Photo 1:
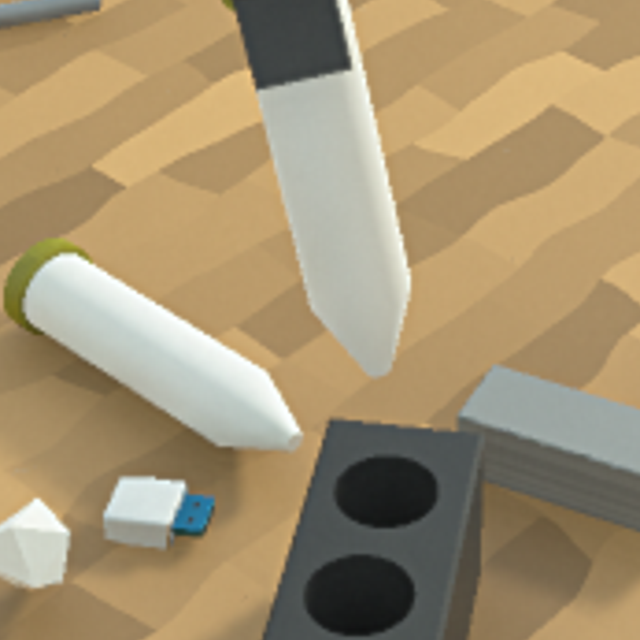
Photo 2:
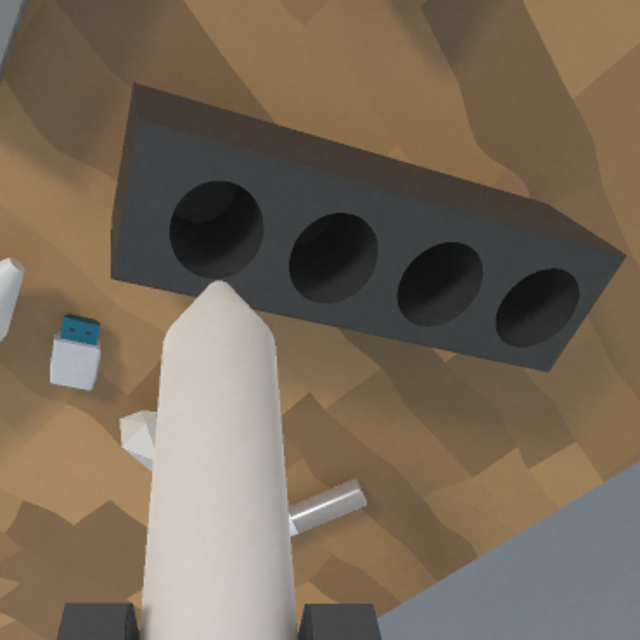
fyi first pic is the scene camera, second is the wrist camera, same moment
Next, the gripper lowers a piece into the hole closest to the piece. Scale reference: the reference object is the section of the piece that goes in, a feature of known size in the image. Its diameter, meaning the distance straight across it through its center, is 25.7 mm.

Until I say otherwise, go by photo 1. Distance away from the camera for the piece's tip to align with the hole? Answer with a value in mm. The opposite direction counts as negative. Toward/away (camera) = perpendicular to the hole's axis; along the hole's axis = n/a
-3.7
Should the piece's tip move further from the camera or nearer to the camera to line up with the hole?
Nearer
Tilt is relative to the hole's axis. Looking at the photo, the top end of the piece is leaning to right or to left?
left
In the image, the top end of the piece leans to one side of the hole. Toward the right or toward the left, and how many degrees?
Toward the left, 11°
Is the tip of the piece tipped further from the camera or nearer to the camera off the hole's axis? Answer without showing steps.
Nearer
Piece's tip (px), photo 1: [379, 369]
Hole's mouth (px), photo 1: [386, 491]
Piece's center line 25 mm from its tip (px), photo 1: [359, 286]
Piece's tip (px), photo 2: [219, 292]
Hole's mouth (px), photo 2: [216, 232]
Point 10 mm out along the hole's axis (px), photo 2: [221, 244]
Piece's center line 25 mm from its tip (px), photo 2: [219, 358]
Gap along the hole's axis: 37.6 mm
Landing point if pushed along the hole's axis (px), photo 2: [203, 238]
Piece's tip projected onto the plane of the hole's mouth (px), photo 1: [378, 481]
